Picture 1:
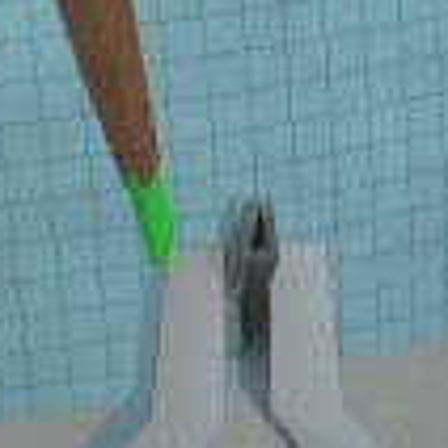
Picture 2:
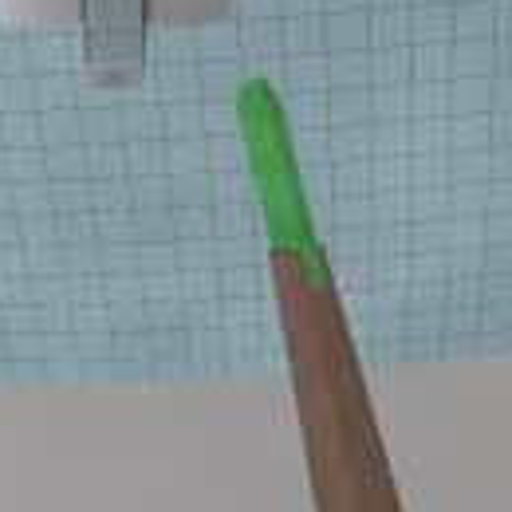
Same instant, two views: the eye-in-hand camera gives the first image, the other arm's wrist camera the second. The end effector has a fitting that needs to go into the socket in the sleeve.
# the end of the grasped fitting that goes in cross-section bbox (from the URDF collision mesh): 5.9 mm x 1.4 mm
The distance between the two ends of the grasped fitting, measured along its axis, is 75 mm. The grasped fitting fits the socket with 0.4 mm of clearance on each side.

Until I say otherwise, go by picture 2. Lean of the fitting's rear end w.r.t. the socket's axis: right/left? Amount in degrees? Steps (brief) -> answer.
Tip at (251, 80)
30 mm back along its center line: (338, 425)
If it were straight, that would be at (259, 457)
The difference has a component of 86.6 px right
At about 12.51 px/mm, that's 86.6 / 12.51 = 6.9 mm
Its rear end leans asin(6.9 / 30) = 13° that way, so its tip points left
So: Right, 13°
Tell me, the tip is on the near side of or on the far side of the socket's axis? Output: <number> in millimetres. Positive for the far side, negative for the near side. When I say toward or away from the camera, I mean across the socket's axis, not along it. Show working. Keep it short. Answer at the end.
Picture 2: tip at (251, 80), socket at (115, 79)
Picture 1: tip at (164, 256), socket at (254, 225)
Let g be the gap along the axis, d the offset away from picture 2's camera, and s the offset to the right in picture 2
s ≈ 11.1 mm
In picture 2 it looks 0.2 mm out along the axis: 0.98 g + 0.21 d - 0.01 s = 0.2
In picture 1 it looks -6.1 mm out along the axis: 0.54 g + 0.77 d - 0.34 s = -6.1
Solving: g = 1.1 mm, d = -3.8 mm
So: -3.8
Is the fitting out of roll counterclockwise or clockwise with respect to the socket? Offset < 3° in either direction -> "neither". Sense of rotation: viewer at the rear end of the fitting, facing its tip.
Clockwise
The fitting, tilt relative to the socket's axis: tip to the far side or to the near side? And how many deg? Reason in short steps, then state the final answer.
If it were straight, the fitting would be seen about 78° from end-on
It's seen about 92° from end-on
Its rear end leans 92 - 78 = 14° to the far side, so its tip points to the near side
So: Near side, 14°
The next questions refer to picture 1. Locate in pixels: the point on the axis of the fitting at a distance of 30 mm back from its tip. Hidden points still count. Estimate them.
(111, 58)
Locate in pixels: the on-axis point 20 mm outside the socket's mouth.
(283, 125)
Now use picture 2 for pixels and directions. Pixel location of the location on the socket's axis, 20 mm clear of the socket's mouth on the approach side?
(117, 319)
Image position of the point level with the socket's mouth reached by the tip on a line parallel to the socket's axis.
(250, 65)
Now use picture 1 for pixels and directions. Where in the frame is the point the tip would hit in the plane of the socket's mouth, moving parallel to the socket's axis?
(163, 261)
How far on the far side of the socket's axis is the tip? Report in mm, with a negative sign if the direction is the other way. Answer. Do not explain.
-7.5
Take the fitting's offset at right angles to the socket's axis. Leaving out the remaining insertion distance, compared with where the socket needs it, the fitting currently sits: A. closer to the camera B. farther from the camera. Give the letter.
A
